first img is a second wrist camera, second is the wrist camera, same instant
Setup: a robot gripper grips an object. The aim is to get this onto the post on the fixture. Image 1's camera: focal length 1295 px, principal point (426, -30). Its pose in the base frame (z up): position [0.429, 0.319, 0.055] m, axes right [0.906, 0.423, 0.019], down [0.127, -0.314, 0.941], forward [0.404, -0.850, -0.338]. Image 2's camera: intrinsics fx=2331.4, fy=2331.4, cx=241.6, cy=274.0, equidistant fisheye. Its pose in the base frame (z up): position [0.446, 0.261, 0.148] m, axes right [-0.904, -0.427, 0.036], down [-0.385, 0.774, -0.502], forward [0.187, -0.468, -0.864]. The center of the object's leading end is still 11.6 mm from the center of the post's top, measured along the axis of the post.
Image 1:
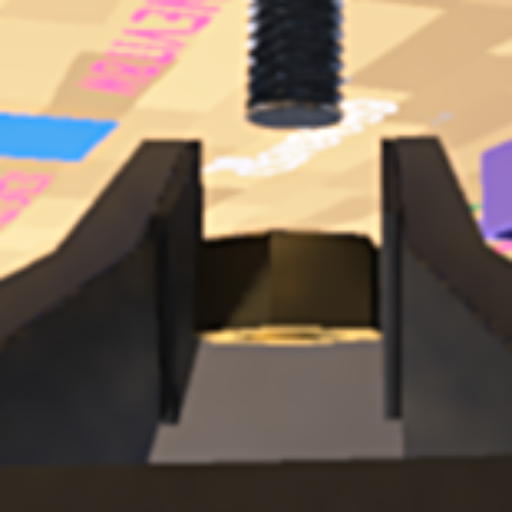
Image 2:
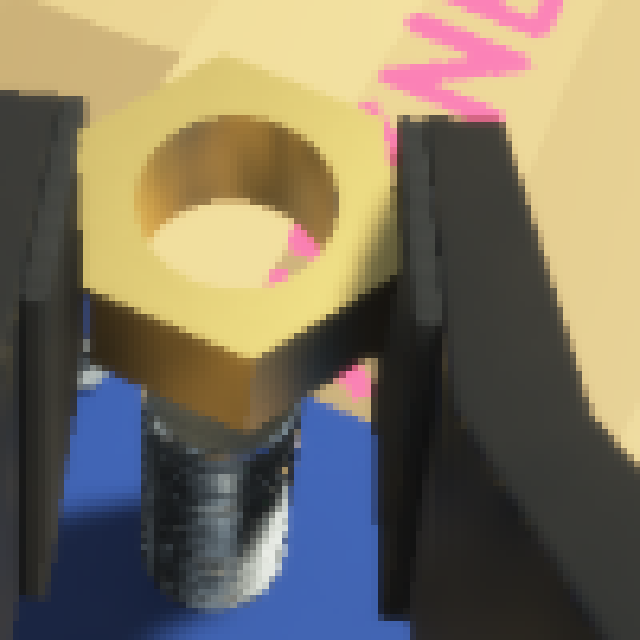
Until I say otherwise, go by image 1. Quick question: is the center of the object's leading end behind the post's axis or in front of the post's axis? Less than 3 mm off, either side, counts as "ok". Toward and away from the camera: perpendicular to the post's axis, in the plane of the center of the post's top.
ok
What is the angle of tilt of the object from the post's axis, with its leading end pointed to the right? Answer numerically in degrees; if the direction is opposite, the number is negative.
0
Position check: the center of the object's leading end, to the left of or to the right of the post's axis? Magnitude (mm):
0 mm
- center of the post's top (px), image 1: (295, 120)
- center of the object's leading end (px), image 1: (291, 242)
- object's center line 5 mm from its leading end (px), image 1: (290, 297)
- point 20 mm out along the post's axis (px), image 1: (291, 335)
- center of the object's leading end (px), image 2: (232, 283)
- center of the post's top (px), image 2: (222, 383)
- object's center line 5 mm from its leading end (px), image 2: (235, 235)
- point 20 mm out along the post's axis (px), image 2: (233, 202)
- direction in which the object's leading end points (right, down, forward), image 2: [-0.03, 0.50, 0.86]
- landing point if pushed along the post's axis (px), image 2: (225, 382)
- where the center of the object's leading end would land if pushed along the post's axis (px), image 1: (292, 120)
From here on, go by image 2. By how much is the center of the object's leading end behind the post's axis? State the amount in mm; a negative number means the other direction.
0
